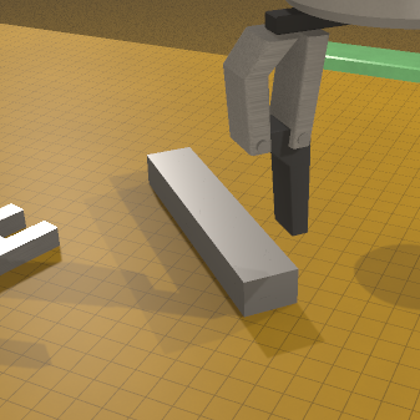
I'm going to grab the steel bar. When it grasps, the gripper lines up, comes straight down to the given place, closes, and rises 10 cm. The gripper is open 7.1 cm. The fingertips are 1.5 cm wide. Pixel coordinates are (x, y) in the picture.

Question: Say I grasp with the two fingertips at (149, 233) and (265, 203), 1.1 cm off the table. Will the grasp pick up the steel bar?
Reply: Yes
